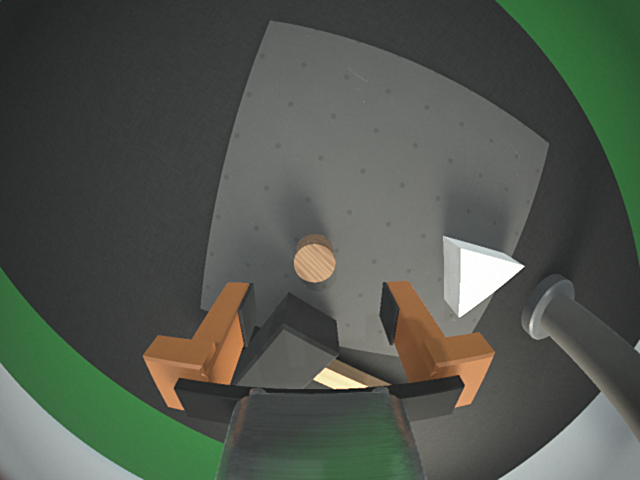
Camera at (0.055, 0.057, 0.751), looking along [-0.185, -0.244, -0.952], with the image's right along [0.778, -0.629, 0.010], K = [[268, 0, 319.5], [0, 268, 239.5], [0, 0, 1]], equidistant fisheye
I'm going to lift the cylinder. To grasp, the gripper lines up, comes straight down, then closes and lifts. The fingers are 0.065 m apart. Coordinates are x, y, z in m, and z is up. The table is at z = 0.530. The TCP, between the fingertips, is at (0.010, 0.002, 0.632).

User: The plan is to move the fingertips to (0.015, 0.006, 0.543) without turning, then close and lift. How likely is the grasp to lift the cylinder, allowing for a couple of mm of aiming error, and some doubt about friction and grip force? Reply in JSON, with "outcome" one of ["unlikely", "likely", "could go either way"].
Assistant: {"outcome": "could go either way"}

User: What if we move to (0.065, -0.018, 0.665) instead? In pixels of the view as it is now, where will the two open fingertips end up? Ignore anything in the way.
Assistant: (378, 302) and (511, 291)

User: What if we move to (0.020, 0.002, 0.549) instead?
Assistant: (286, 239) and (368, 239)
